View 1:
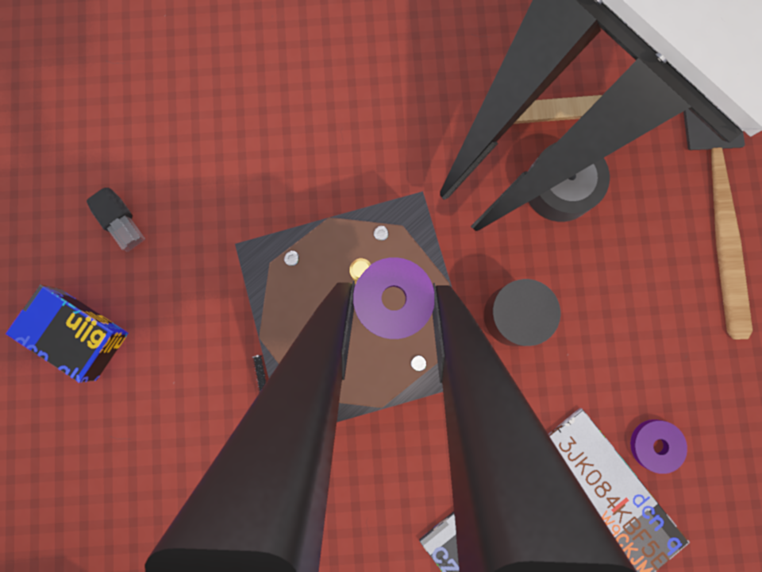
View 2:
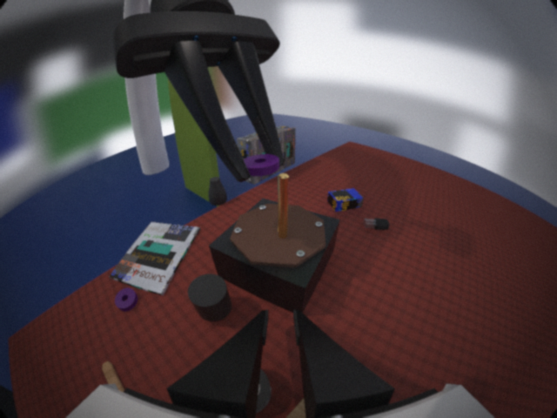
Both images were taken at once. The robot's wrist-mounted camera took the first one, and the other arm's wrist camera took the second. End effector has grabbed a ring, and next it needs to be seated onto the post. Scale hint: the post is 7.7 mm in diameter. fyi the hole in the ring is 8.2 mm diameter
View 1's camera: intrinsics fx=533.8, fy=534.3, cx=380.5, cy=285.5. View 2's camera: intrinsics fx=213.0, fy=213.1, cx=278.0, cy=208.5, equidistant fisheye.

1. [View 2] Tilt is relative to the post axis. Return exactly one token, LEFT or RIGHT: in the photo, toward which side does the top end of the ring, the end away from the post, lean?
LEFT
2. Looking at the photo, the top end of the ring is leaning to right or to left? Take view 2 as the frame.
left
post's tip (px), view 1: [360, 269]
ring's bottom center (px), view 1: [393, 299]
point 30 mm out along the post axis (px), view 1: [355, 253]
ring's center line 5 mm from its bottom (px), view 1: [393, 298]
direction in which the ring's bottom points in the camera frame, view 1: [-0.03, 0.09, 1.00]
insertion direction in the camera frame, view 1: [0.01, 0.12, 0.99]
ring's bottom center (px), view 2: [260, 168]
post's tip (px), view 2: [283, 175]
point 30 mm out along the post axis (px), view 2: [283, 134]
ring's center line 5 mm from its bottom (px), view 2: [260, 162]
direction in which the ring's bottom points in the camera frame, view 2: [0.06, 0.82, 0.56]
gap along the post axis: 5.4 mm
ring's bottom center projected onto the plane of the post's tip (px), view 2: [261, 175]
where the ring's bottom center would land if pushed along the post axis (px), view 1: [392, 300]
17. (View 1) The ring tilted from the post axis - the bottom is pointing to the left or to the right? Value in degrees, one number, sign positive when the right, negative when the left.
-3
